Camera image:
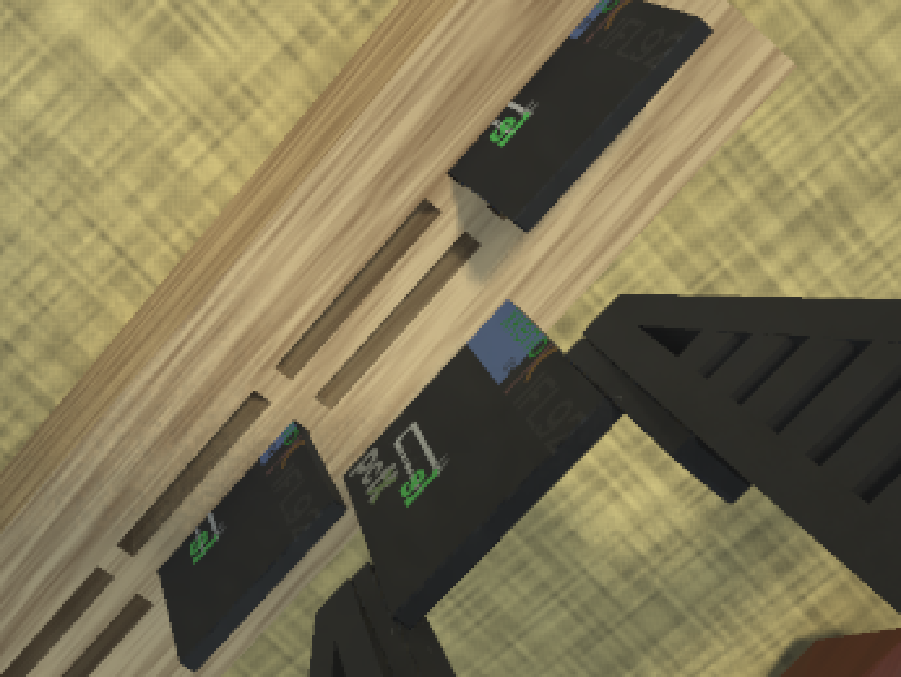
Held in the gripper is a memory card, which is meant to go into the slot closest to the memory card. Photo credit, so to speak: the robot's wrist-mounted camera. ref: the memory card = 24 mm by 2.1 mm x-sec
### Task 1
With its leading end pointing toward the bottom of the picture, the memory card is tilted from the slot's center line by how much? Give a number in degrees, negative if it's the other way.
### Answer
5
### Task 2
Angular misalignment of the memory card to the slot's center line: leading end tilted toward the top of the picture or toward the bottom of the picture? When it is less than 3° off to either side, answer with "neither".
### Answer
Down
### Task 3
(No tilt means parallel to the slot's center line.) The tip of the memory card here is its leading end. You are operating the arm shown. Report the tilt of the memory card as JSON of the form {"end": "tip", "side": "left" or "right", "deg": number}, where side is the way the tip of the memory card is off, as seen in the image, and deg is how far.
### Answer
{"end": "tip", "side": "right", "deg": 7}
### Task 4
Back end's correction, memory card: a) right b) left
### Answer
a
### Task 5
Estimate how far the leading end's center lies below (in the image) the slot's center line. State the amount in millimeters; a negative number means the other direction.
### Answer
2
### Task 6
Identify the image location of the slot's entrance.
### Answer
(396, 322)
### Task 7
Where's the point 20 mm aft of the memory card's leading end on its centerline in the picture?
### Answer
(473, 464)
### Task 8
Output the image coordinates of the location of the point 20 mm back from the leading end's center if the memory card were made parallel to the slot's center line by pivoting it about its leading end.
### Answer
(498, 482)
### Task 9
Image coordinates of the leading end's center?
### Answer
(430, 394)
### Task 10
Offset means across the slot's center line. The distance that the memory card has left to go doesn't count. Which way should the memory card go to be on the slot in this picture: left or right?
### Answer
right
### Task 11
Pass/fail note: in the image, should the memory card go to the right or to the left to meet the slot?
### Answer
To the right
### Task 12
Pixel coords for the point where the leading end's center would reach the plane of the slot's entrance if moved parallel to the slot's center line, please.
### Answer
(386, 337)
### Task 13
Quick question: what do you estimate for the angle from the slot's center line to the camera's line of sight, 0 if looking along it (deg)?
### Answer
25
